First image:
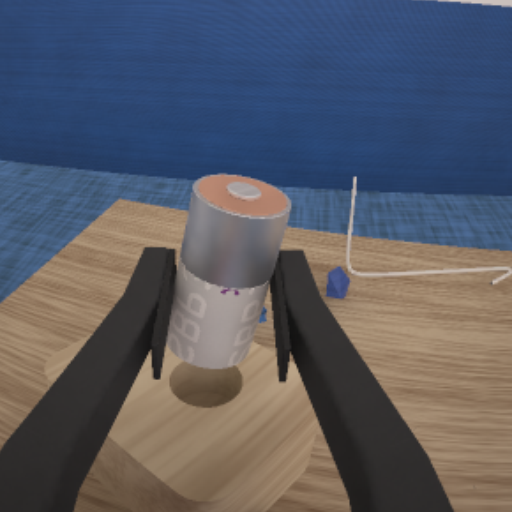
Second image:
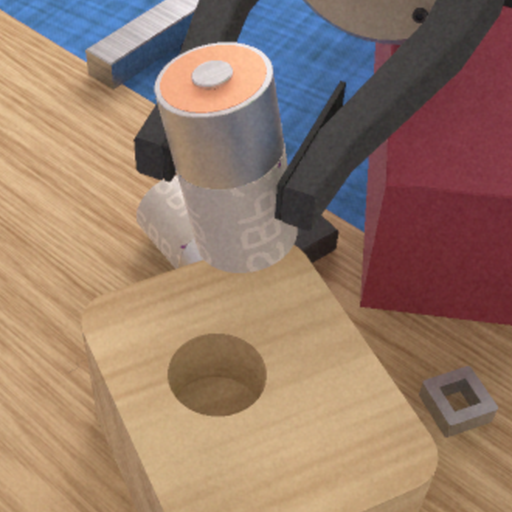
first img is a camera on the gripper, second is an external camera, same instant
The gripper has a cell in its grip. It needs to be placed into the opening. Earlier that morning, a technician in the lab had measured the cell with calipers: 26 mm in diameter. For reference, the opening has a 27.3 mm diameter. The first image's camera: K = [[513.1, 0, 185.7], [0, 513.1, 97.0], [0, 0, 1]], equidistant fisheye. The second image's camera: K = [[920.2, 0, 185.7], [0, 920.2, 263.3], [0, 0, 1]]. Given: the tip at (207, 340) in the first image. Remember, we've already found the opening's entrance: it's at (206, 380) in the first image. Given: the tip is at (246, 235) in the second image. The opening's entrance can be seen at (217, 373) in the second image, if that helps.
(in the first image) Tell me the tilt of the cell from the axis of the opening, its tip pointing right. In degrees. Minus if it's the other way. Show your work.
Tip at (207, 340)
50 mm back along its center line: (243, 193)
If it were straight, that would be at (208, 194)
The difference has a component of 34.8 px right
At about 3.91 px/mm, that's 34.8 / 3.91 = 8.9 mm
Its tail end leans asin(8.9 / 50) = 10° that way, so its tip points left
Answer: -10

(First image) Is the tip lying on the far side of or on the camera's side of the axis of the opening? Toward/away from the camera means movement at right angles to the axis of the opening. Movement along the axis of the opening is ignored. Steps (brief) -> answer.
The first image: tip at (207, 340), opening at (206, 380)
The second image: tip at (246, 235), opening at (217, 373)
Let g be the gap along the axis, d the offset away from the first image's camera, and s the offset to the right in the first image
s ≈ 0.1 mm
In the first image it looks 12.4 mm out along the axis: 0.68 g + 0.73 d = 12.4
In the second image it looks 35.1 mm out along the axis: 0.55 g - 0.77 d + 0.32 s = 35.1
Solving: g = 38.0 mm, d = -18.4 mm
Answer: Camera's side

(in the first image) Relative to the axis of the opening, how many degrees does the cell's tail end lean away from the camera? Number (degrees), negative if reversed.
2
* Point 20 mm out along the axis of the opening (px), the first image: (206, 342)
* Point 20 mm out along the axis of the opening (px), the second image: (218, 330)
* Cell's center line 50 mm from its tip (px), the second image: (212, 77)
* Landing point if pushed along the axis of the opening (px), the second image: (241, 324)
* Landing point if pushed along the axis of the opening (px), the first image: (205, 417)

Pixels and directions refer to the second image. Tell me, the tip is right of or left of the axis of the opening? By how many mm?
Right, 6.4 mm

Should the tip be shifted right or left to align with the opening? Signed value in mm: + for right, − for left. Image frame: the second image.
-6.4
